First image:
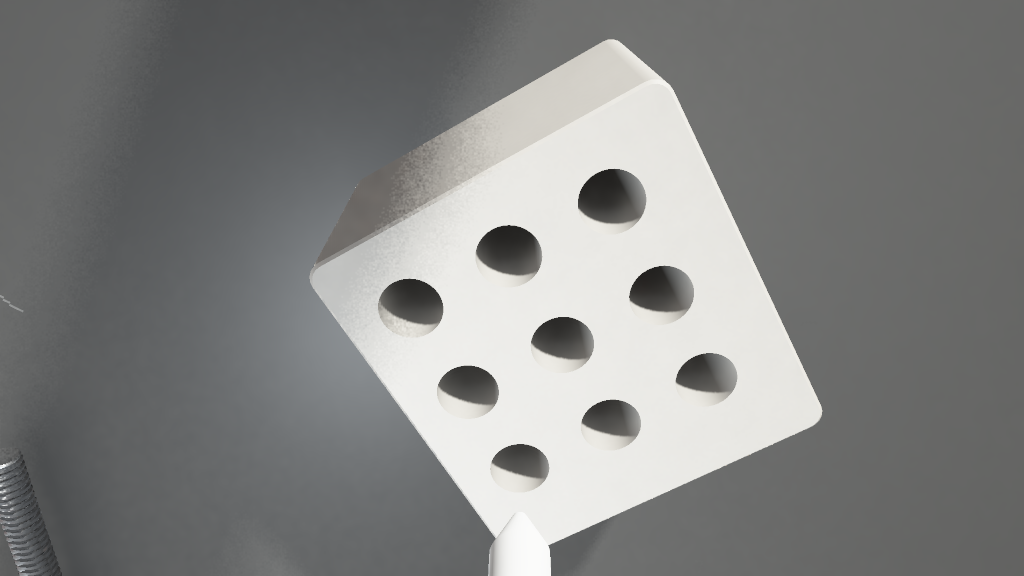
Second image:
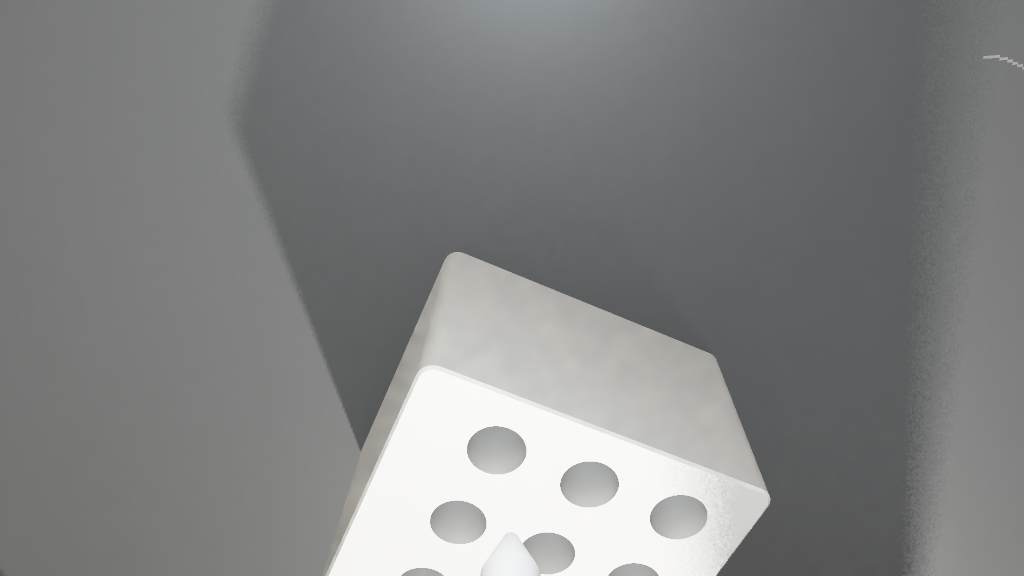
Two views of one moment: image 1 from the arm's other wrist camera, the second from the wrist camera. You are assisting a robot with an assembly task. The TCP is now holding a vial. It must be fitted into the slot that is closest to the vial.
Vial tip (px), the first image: (519, 517)
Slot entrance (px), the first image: (519, 468)
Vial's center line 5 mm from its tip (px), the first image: (519, 542)
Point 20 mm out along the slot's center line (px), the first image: (524, 556)
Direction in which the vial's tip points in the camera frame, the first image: [0.00, -0.42, 0.91]
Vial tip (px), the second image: (510, 537)
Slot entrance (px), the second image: (496, 450)
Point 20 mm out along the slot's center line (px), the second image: (490, 541)
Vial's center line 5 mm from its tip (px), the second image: (510, 563)
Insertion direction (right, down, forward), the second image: [0.02, -0.44, 0.90]
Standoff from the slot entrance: 16.4 mm
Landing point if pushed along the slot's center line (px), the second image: (513, 464)
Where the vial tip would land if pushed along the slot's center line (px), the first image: (516, 449)

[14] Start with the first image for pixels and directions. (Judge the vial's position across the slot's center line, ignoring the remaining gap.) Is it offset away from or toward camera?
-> Toward

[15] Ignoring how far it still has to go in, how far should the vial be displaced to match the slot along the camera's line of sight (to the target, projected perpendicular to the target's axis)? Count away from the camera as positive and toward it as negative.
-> +3.8 mm
